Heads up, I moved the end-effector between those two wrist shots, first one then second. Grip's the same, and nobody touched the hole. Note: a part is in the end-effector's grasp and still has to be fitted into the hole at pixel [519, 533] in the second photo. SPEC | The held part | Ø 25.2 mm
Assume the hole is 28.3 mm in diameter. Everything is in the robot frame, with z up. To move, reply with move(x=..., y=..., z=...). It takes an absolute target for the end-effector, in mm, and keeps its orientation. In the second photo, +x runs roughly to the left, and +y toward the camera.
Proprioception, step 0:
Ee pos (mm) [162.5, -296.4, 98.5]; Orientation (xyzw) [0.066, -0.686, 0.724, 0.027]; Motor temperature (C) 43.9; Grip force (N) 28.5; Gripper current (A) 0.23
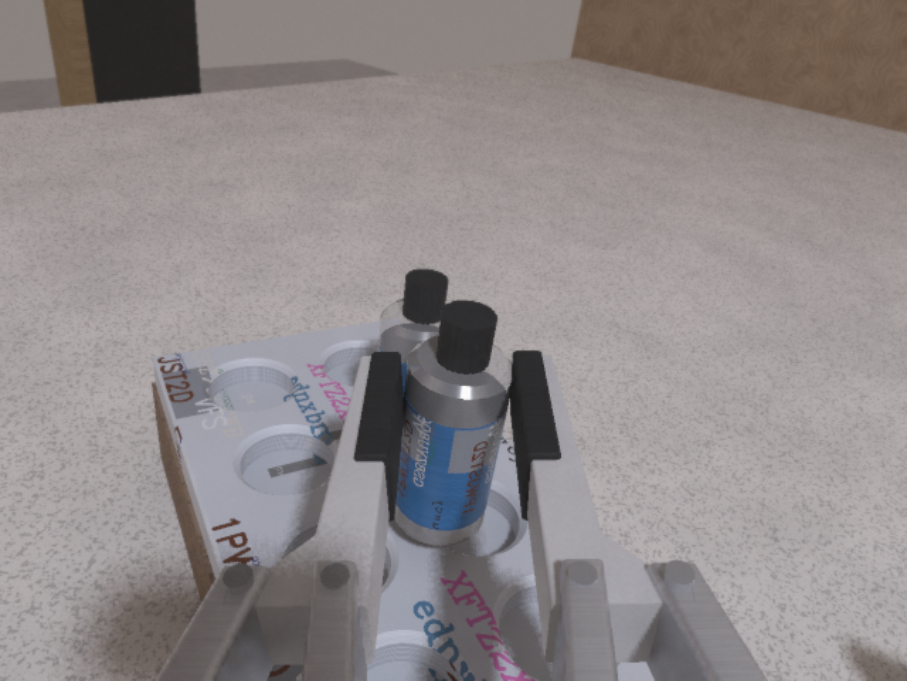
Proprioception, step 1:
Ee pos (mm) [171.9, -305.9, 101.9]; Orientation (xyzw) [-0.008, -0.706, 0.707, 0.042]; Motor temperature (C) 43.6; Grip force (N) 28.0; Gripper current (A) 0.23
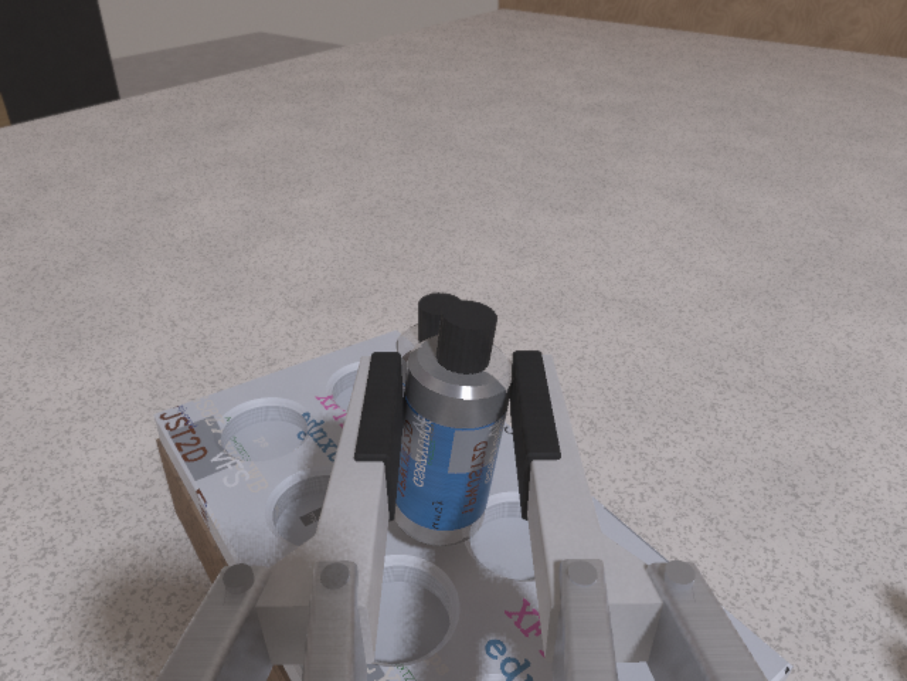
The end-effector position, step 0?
[162.5, -296.4, 98.5]
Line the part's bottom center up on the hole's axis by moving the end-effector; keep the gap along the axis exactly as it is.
move(x=148.4, y=-305.9, z=101.9)
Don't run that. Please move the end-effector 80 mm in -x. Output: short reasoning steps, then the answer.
Now at [171.9, -305.9, 101.9]
Move by [-80.0, 0.0, 0.0]
x: 171.9 - 80.0 = 91.9
y: -305.9 + 0.0 = -305.9
z: 101.9 + 0.0 = 101.9
Answer: move(x=91.9, y=-305.9, z=101.9)
